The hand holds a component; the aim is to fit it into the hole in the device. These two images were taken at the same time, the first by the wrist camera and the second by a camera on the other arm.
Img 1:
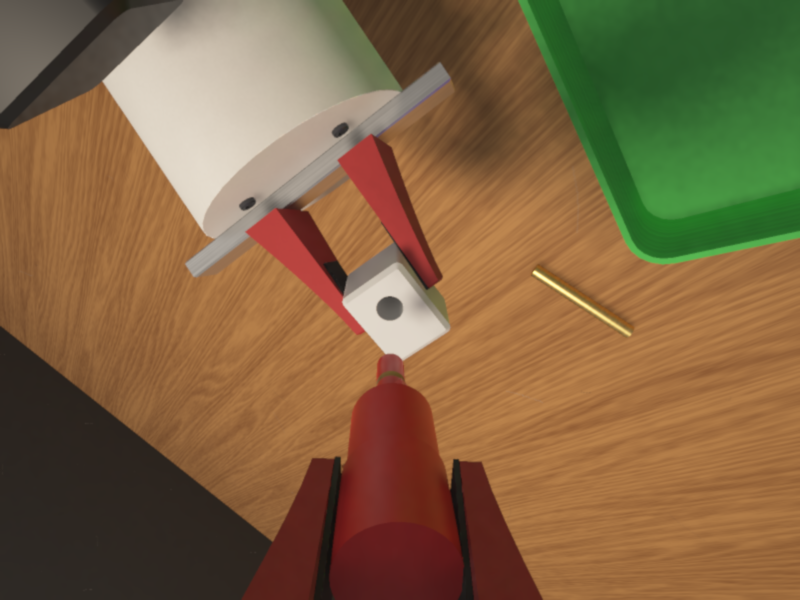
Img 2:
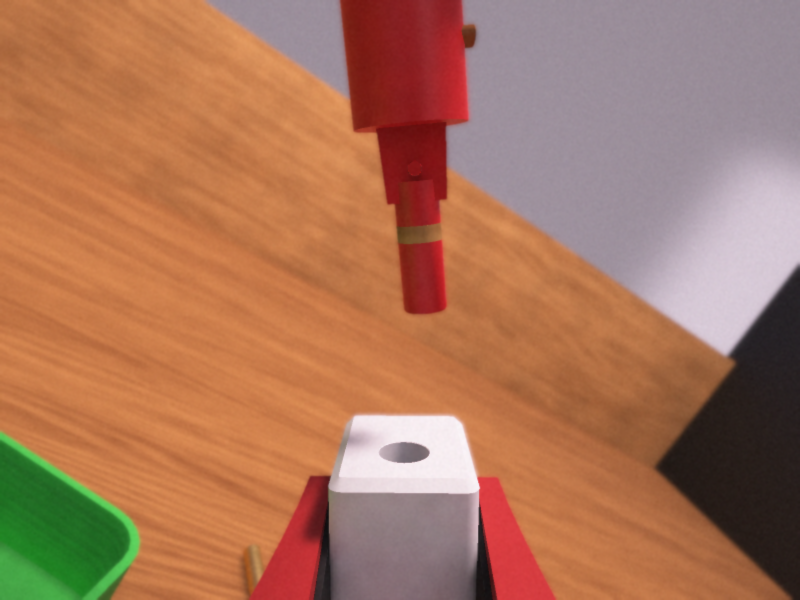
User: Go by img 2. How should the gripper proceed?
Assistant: Swing the component's rear end 5.2 degrees right and 5.1 degrees away from the camera, pivoting on its tip. Shift the component 3.1 mm left and 4.7 mm towards the camera. Then slide it straight in.
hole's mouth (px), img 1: (389, 308)
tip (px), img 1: (390, 365)
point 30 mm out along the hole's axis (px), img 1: (388, 364)
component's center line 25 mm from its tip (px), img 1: (392, 415)
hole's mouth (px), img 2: (404, 451)
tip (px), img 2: (425, 309)
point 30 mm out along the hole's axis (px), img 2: (405, 252)
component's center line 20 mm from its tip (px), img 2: (414, 176)
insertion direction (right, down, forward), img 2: [0.00, 0.99, 0.15]
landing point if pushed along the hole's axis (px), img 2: (423, 439)
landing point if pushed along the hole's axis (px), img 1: (390, 326)
